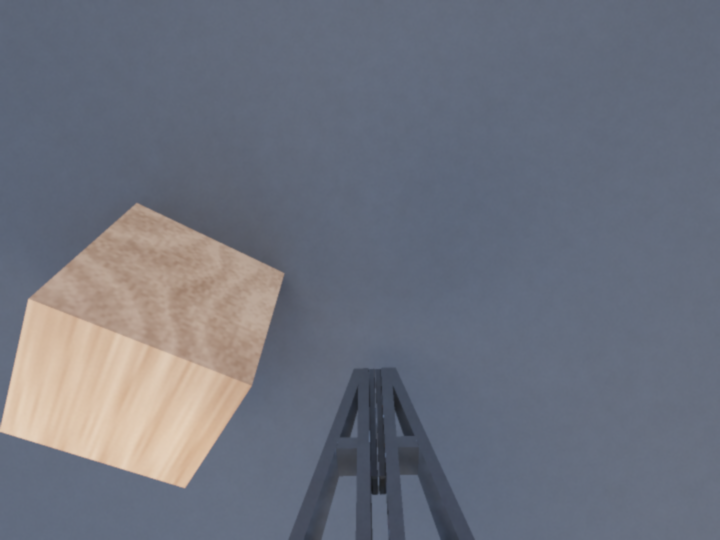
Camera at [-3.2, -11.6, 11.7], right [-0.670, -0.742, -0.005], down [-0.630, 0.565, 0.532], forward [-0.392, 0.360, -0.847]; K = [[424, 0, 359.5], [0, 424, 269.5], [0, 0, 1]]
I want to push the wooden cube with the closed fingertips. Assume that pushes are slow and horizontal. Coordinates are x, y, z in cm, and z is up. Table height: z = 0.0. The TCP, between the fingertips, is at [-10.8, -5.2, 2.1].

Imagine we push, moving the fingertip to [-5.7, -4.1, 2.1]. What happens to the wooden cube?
It slides, and turns counterclockwise by about 35° (seen from above).

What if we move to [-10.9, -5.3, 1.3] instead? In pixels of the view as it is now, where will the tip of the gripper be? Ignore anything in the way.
[376, 356]

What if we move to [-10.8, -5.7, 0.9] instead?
[386, 340]

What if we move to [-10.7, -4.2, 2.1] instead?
[346, 388]

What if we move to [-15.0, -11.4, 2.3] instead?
[622, 355]

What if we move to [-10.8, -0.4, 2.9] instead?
[269, 460]

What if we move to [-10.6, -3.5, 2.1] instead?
[331, 397]

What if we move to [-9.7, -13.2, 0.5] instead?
[569, 166]

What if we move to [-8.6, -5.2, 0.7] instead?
[328, 306]
